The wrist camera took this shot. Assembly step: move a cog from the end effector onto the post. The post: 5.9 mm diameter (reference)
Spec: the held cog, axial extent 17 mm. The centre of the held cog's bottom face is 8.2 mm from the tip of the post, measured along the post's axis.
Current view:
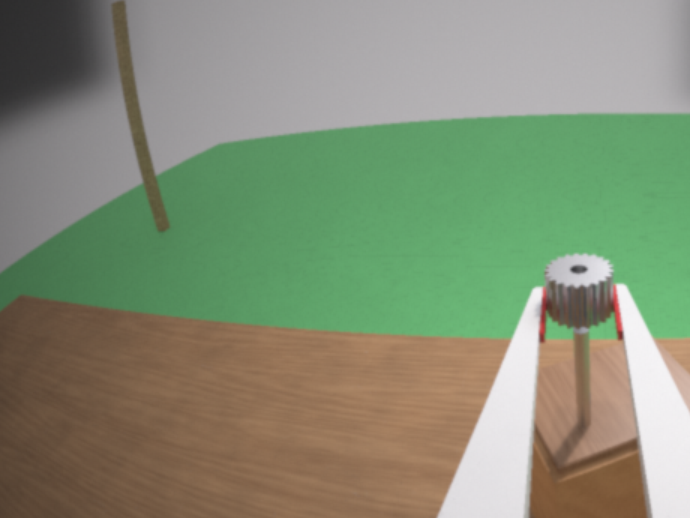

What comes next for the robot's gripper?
It's lined up and straight, so push it straight on.
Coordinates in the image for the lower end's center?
(580, 310)
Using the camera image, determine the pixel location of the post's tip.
(580, 328)
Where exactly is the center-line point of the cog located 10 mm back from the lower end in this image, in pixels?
(579, 286)
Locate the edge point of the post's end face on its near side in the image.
(581, 333)
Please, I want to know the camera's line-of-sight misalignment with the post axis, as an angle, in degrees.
54
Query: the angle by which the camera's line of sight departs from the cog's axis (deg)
56
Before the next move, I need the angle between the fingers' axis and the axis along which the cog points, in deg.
90
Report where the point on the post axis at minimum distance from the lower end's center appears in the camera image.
(580, 310)
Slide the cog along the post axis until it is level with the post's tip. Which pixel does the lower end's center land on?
(580, 328)
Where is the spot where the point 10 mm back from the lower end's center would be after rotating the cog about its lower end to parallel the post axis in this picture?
(579, 286)
